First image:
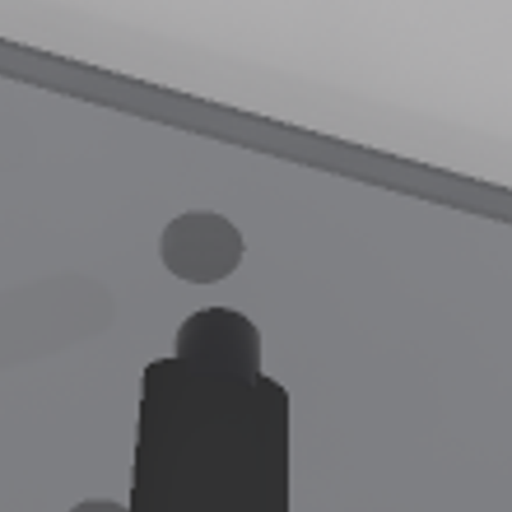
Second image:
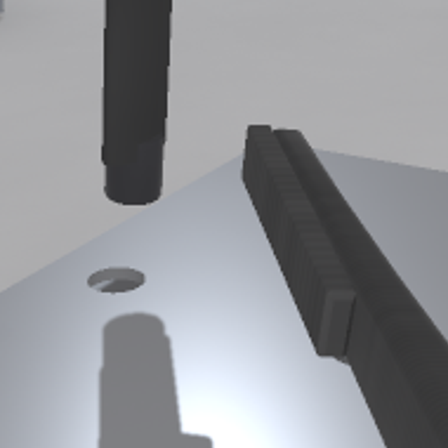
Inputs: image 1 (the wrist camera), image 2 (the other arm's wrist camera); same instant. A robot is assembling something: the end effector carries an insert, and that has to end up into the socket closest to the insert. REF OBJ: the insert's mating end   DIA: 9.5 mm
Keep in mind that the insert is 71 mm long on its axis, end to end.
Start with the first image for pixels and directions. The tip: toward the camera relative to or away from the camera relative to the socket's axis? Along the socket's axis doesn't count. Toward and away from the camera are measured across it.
Away

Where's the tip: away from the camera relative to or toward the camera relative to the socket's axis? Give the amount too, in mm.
3.0 mm away
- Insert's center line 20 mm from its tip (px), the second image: [136, 79]
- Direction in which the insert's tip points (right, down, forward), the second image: [0.01, 0.90, 0.44]
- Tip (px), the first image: [218, 339]
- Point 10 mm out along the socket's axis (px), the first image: [199, 291]
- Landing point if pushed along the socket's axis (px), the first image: [220, 270]
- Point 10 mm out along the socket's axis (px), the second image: [112, 226]
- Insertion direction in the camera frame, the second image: [0.09, 0.92, 0.38]
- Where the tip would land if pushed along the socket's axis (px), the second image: [137, 276]

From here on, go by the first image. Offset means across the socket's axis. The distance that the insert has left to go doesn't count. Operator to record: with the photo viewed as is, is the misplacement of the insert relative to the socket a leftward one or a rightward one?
Rightward
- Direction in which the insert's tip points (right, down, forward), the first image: [-0.03, -0.48, 0.88]
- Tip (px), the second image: [132, 193]
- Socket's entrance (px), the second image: [116, 279]

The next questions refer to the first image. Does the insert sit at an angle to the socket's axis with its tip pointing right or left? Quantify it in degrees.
1° right

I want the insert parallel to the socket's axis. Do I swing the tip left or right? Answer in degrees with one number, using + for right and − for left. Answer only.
-1

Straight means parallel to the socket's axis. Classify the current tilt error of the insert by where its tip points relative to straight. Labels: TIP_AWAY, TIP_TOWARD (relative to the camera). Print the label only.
TIP_TOWARD

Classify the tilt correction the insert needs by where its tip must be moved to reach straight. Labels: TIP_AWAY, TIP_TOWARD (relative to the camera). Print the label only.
TIP_AWAY
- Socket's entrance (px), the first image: [201, 247]

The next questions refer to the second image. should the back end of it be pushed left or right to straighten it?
left

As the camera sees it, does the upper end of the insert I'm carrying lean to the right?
Yes
